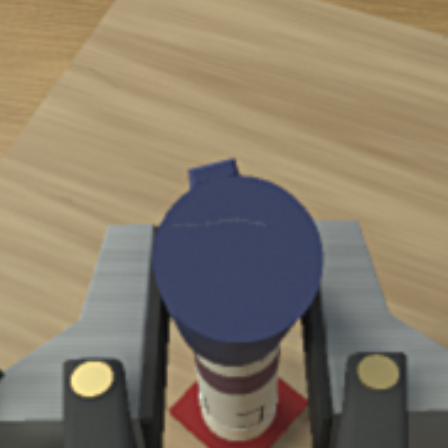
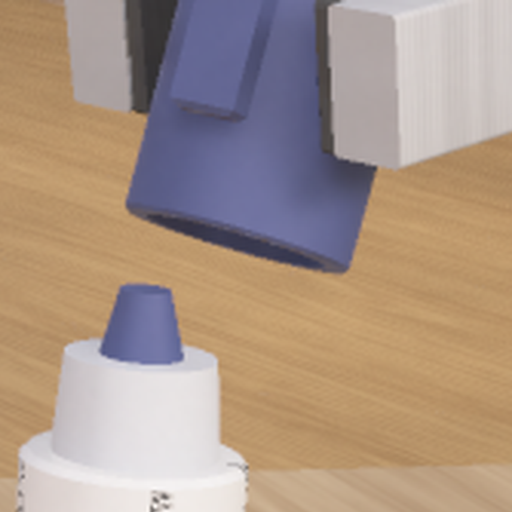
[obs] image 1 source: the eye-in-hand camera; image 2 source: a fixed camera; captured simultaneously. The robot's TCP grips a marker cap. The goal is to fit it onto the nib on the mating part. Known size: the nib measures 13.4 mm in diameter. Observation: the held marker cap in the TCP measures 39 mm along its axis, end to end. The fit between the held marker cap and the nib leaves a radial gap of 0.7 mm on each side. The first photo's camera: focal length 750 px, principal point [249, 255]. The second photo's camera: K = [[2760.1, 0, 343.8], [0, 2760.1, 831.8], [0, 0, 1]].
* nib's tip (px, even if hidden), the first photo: [234, 265]
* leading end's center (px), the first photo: [232, 308]
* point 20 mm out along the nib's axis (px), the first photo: [232, 197]
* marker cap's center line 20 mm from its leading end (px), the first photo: [235, 286]
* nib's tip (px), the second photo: [145, 288]
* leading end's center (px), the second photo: [236, 241]
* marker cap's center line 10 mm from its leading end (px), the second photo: [269, 118]
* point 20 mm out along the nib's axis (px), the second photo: [163, 22]
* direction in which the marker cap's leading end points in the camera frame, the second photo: [-0.27, 0.96, 0.11]
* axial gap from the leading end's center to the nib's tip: 3.1 mm
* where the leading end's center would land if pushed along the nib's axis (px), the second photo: [233, 280]
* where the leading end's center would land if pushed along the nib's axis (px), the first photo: [233, 316]

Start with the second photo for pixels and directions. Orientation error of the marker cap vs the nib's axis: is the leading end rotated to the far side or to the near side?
near side

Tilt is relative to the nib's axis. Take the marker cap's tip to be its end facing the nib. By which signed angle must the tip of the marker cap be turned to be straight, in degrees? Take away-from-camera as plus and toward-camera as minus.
+14°

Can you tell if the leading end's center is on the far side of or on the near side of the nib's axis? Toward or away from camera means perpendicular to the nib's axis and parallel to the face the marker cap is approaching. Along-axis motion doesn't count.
far side

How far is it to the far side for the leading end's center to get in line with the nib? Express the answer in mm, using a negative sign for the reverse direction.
-6.8

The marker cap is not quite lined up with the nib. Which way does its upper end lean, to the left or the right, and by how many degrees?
To the right, 11°

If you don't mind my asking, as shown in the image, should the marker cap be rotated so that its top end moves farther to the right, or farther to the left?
Its top end should move 11° farther to the left.
